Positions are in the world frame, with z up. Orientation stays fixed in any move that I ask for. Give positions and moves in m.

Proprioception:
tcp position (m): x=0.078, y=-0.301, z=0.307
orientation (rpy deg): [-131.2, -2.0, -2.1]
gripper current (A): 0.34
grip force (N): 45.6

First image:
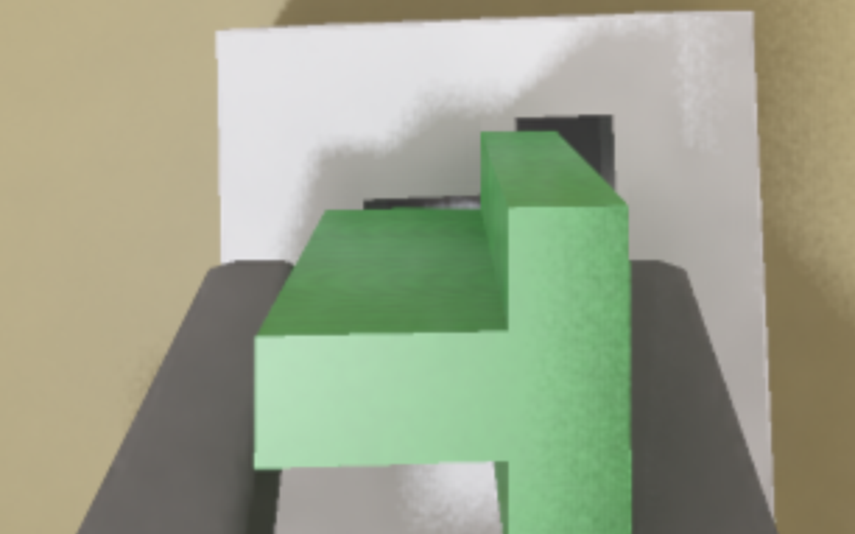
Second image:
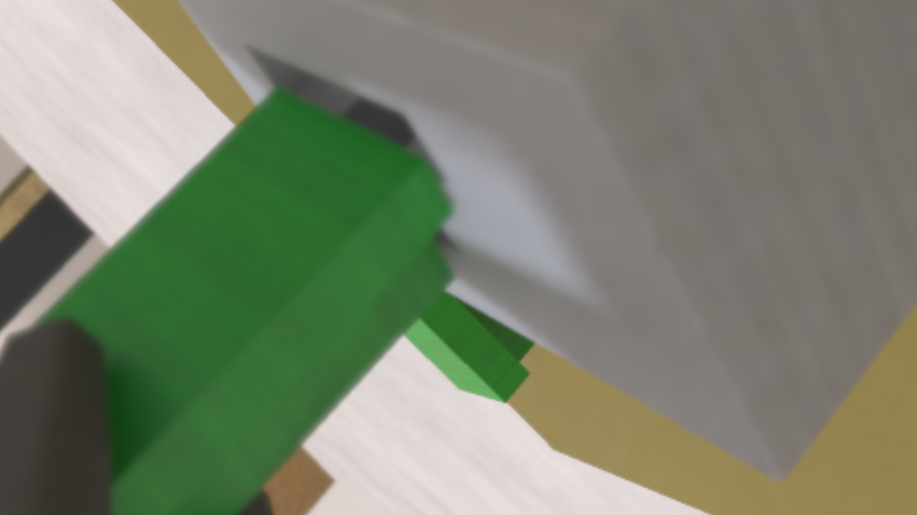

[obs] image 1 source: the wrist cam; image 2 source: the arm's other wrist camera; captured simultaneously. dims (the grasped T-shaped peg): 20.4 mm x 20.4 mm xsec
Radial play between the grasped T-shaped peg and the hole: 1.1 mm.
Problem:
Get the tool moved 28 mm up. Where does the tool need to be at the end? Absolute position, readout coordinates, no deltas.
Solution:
x=0.078, y=-0.301, z=0.335
